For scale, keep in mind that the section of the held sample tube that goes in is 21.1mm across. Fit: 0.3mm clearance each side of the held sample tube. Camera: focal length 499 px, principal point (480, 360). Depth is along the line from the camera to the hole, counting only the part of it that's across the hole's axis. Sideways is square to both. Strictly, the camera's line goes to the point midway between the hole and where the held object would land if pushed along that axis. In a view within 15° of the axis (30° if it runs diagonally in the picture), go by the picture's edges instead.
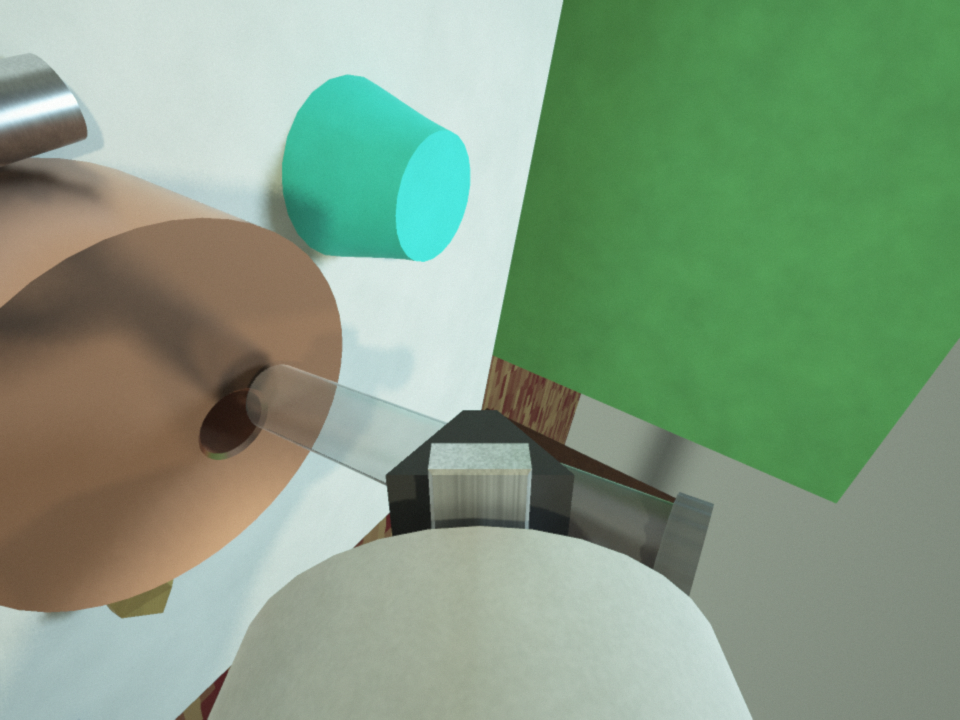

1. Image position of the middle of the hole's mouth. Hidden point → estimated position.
(235, 424)

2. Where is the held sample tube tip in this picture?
(274, 395)

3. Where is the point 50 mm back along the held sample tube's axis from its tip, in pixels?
(396, 446)

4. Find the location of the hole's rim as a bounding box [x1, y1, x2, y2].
[203, 392, 264, 455]

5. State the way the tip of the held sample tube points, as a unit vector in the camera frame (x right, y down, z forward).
[-0.85, -0.24, 0.46]

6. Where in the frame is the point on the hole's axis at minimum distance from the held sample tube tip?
(248, 432)

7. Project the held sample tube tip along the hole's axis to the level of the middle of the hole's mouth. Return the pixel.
(260, 388)

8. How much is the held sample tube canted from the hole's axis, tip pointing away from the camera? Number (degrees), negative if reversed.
+8.6

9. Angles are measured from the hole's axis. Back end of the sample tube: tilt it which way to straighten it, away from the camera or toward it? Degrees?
Away from the camera, 8.6°

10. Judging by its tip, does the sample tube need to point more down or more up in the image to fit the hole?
up

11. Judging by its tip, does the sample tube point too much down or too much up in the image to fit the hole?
down
